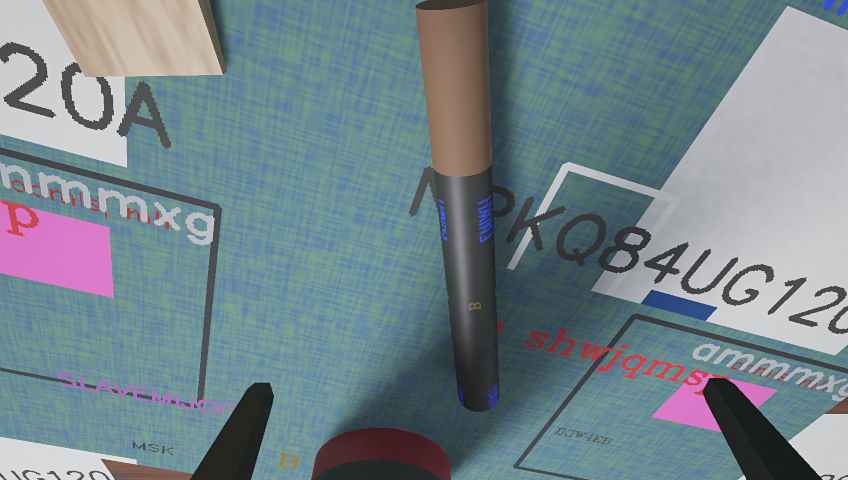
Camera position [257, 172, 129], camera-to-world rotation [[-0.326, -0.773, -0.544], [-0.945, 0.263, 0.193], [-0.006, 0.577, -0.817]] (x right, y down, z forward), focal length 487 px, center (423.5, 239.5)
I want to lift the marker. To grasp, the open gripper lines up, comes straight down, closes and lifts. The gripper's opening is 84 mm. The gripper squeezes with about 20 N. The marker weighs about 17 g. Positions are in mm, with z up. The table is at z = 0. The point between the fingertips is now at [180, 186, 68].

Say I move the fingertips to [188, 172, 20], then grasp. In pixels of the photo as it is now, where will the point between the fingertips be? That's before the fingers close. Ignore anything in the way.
[514, 204]

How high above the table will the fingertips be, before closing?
20 mm

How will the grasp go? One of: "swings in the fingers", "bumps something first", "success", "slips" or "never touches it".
never touches it
